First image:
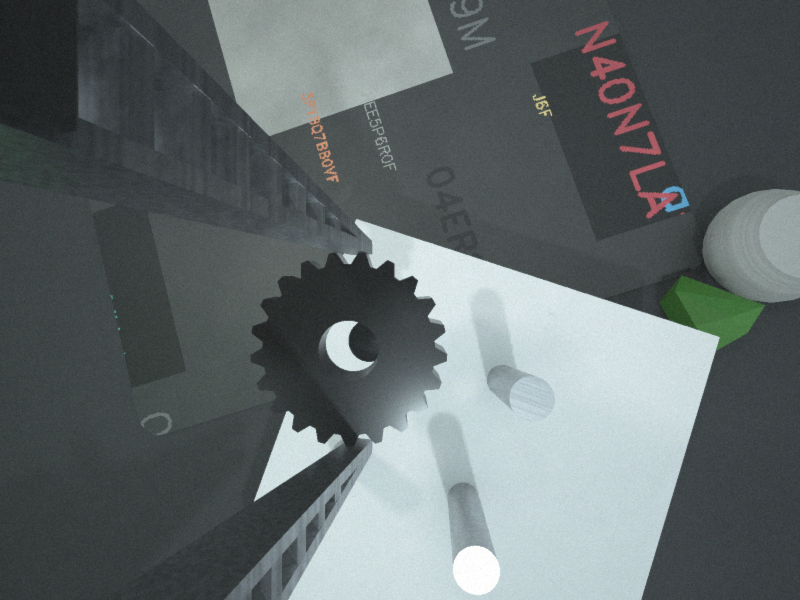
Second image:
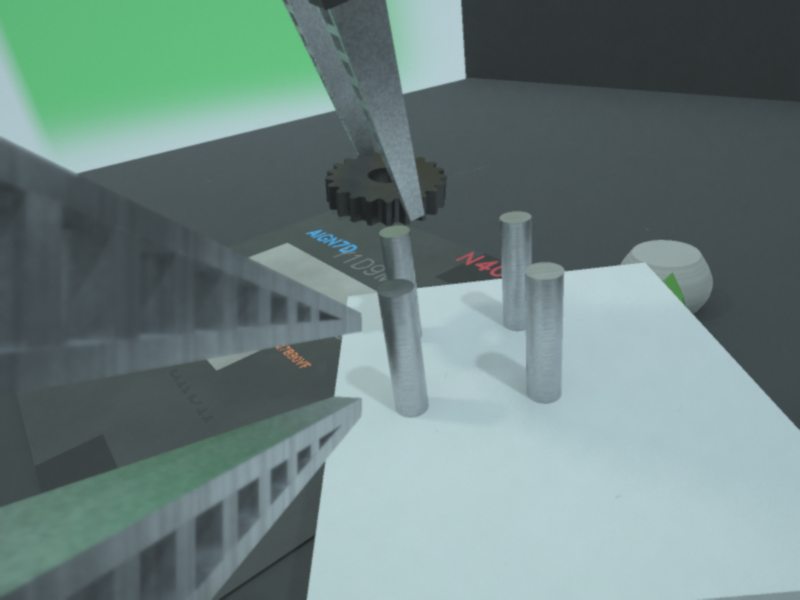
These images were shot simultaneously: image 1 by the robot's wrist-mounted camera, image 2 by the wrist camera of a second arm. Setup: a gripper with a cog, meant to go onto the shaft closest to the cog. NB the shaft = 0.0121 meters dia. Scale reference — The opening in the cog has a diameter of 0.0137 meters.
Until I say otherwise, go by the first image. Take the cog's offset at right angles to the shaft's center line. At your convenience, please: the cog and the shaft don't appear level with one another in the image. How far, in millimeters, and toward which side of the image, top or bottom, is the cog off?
Toward the bottom, 0.8 mm
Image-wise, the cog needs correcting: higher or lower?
Higher
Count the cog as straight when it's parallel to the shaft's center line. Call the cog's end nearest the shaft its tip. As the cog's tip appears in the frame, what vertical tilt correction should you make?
Tip tilted down
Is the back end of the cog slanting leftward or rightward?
It slants rightward.
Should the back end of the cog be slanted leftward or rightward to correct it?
It should be slanted leftward.
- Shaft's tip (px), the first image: (369, 340)
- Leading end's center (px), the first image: (353, 343)
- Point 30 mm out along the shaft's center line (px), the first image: (347, 341)
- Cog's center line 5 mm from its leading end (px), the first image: (350, 347)
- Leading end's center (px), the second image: (386, 198)
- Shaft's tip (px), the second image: (394, 231)
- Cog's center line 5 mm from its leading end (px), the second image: (386, 185)
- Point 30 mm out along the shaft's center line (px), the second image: (384, 155)
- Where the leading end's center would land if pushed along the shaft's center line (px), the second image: (391, 233)
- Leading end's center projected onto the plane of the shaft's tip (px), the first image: (363, 343)
